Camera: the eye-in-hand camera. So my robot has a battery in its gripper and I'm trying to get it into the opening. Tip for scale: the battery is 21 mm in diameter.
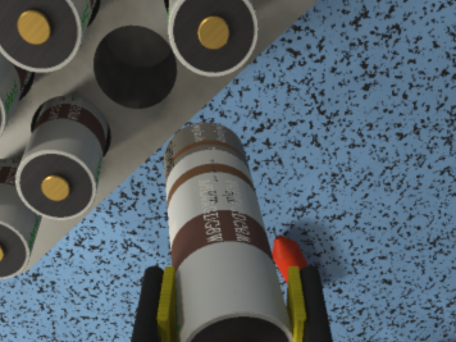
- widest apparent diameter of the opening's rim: 86 px
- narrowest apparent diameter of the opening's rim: 80 px

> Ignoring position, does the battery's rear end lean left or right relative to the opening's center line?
right
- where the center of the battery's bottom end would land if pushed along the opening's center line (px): (199, 104)

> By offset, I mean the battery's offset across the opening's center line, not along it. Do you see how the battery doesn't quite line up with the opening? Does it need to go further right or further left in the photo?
It needs to go further left.

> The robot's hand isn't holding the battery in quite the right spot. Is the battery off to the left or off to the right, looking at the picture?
It's off to the right.
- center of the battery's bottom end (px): (204, 159)

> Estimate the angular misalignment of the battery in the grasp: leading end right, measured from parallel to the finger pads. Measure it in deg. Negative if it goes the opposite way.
-7

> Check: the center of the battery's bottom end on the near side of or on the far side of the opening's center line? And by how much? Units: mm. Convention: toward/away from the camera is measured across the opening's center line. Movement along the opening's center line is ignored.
far side, 9.9 mm

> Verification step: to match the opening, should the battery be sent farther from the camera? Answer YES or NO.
NO
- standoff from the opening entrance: 36.5 mm
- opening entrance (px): (135, 68)
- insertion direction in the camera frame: [-0.07, -0.62, 0.78]
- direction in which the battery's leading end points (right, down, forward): [-0.12, -0.66, 0.74]
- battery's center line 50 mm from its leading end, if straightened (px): (214, 273)
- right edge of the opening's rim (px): (177, 70)

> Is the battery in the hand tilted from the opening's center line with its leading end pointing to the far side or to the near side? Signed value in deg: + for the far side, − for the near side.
-3

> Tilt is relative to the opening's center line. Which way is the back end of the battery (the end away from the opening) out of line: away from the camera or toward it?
Away from the camera
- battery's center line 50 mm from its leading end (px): (225, 284)
